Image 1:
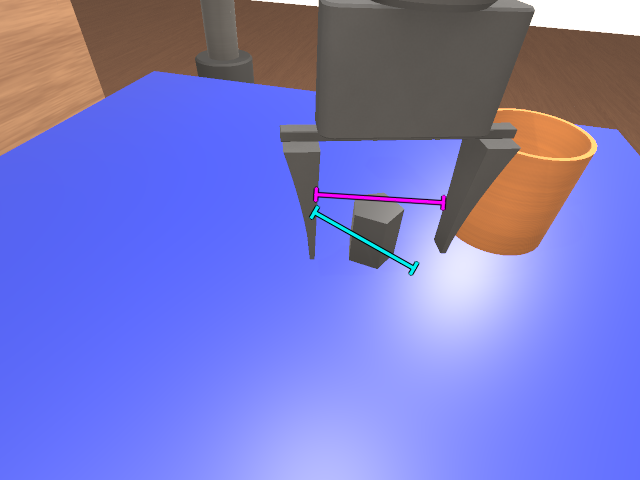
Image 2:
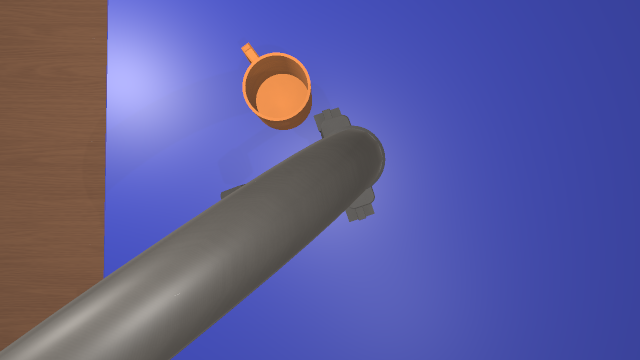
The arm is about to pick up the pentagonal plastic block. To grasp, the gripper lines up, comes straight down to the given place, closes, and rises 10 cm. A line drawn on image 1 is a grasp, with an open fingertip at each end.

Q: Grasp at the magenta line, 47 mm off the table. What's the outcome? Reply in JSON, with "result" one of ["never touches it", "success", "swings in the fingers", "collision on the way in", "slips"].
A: {"result": "never touches it"}
